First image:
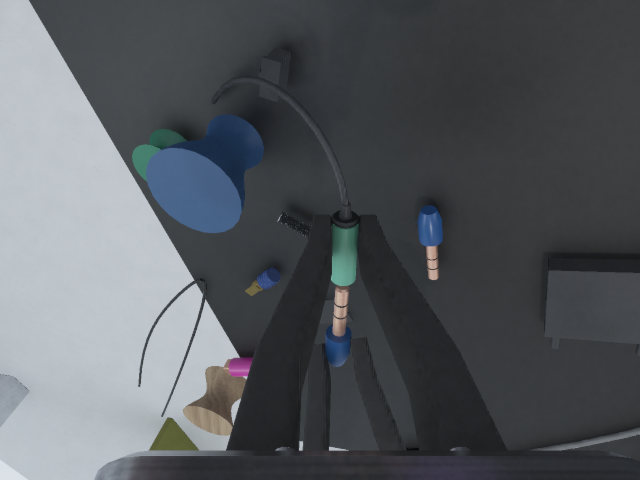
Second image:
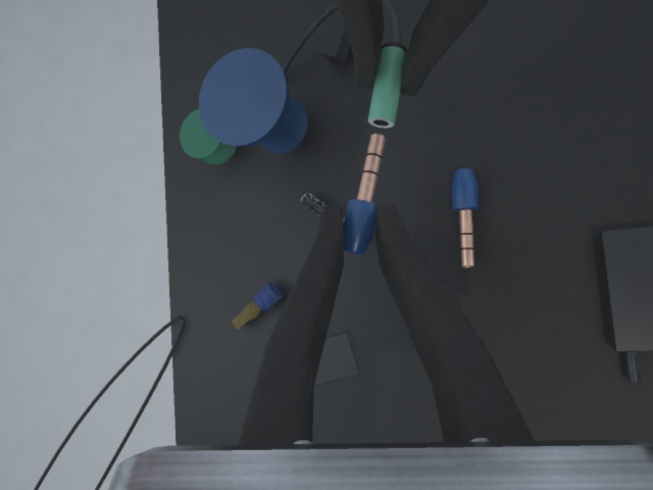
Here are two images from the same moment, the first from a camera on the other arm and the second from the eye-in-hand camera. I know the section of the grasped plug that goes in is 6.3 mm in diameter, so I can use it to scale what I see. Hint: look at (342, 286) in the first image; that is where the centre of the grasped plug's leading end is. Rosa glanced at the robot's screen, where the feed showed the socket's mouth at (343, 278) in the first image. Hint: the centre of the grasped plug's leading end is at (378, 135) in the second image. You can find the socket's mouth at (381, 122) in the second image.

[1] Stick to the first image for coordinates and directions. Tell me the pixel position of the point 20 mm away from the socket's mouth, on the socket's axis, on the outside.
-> (341, 309)
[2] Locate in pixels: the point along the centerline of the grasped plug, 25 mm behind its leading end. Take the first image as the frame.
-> (339, 325)
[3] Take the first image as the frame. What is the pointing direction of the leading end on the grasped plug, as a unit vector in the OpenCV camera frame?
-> [0.03, -0.81, -0.59]
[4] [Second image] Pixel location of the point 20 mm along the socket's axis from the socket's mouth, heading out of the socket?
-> (372, 169)
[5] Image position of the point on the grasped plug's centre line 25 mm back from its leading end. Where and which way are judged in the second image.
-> (366, 192)
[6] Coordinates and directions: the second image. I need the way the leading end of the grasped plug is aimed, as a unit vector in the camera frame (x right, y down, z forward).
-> [0.22, -0.97, 0.14]
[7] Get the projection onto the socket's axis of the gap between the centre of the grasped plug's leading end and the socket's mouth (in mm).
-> 5.4
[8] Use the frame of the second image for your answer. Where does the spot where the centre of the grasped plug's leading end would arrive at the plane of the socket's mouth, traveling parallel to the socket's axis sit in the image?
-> (380, 123)
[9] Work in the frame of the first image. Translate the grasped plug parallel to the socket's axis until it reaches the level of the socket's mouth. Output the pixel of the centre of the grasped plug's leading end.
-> (342, 277)
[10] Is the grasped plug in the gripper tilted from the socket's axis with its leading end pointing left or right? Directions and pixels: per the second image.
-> right
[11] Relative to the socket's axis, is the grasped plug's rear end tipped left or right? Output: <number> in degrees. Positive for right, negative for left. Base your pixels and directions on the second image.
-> -1.9
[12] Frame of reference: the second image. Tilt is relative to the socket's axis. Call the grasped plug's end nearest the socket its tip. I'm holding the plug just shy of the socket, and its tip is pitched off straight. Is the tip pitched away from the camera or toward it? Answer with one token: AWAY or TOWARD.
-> AWAY
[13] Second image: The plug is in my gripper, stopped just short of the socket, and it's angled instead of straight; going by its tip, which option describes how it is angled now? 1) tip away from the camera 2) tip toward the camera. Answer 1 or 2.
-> 1
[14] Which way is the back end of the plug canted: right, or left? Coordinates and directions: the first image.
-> It's canted left.
